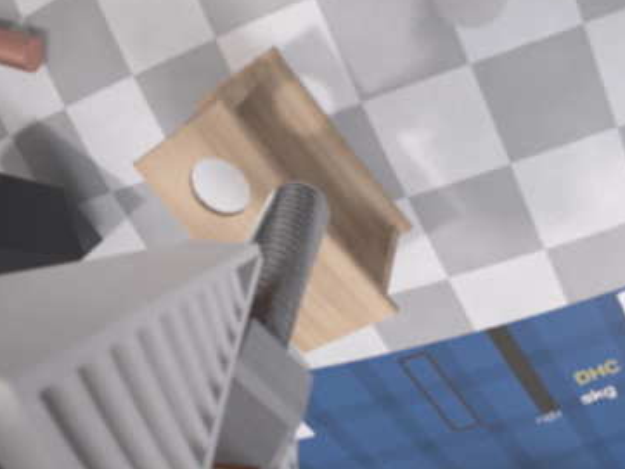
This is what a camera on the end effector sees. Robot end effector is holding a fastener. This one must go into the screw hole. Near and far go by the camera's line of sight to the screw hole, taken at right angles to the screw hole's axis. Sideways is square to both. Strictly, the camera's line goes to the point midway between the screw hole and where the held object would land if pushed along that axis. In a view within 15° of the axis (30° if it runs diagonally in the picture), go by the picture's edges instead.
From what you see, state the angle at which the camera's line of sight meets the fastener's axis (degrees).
32

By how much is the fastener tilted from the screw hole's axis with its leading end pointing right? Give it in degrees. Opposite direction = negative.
-1

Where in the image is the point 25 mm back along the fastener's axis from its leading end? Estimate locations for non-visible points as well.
x=275, y=264

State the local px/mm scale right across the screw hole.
3.9

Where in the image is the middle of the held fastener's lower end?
x=299, y=208

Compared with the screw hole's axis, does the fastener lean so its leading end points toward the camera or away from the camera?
away

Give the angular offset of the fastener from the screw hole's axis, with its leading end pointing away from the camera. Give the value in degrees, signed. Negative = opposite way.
4

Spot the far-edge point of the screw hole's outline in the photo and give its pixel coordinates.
x=206, y=210

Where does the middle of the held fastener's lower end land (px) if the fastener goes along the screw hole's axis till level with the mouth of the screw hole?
x=300, y=204

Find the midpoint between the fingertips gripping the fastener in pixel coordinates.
x=246, y=318
